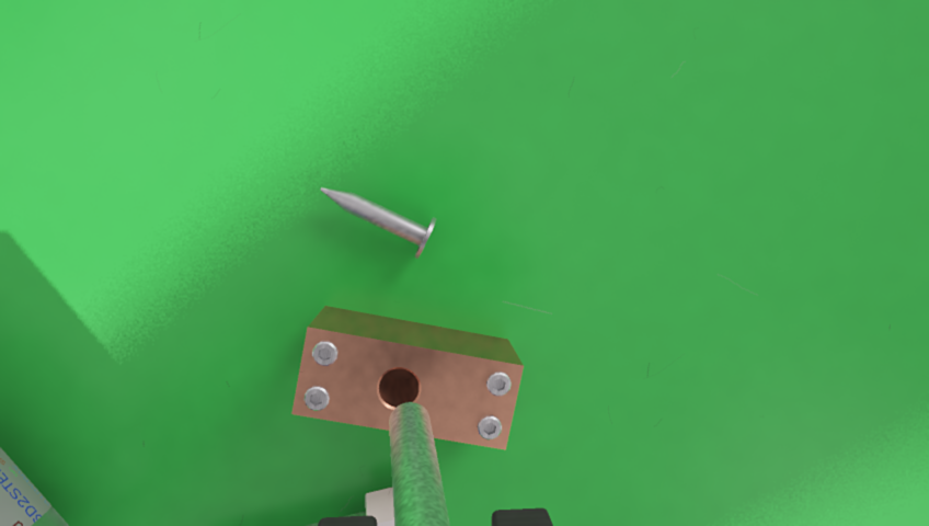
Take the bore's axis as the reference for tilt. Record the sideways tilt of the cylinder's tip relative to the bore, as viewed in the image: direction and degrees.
Left, 5°

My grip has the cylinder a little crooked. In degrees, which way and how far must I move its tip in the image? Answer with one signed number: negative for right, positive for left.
-5°

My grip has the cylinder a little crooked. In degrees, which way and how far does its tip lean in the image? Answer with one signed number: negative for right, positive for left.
5°

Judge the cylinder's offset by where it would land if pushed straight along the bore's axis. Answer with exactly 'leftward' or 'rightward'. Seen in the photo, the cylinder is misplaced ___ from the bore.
rightward

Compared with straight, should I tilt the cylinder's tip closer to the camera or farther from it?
Farther from the camera.
